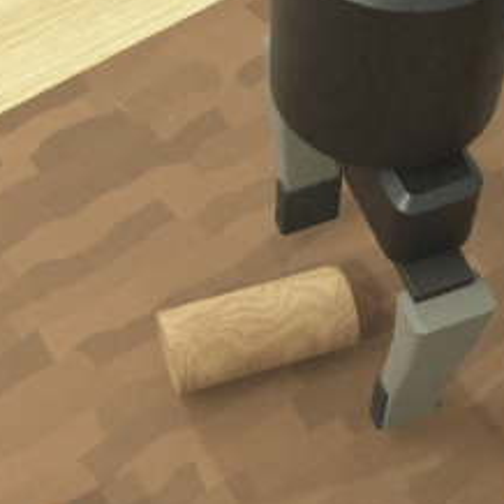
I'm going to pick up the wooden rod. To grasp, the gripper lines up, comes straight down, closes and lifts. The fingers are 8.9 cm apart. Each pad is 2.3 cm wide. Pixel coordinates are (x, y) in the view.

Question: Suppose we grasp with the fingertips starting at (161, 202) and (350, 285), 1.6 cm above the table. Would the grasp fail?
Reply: Yes.
